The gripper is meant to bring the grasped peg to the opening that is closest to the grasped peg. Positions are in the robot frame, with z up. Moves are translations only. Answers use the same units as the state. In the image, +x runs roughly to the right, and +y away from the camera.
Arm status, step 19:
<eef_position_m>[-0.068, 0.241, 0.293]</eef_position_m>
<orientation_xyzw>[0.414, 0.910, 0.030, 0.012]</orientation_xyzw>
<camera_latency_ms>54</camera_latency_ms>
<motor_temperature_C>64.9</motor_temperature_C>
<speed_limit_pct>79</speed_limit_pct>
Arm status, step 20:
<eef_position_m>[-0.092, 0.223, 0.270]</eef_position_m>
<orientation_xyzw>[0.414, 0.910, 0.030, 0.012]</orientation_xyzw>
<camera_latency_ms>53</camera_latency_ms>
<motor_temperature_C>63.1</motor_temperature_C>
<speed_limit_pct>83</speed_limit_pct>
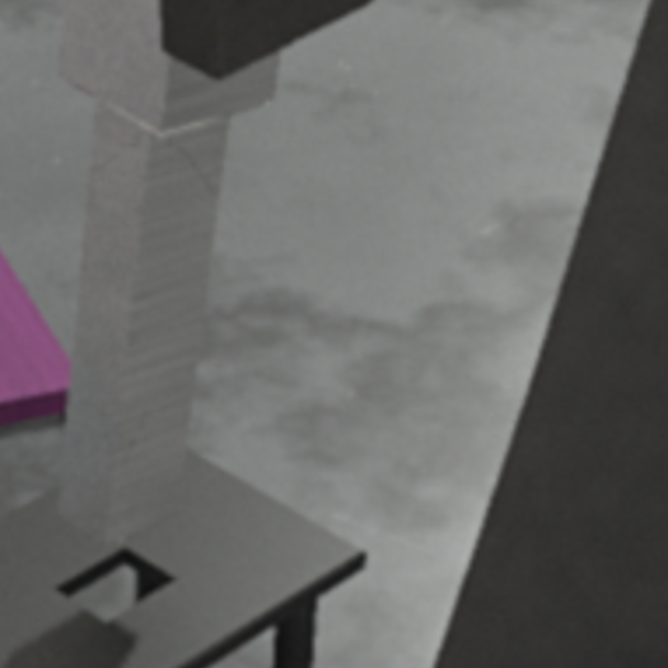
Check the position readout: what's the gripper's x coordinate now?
-0.092 m
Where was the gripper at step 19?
[-0.068, 0.241, 0.293]
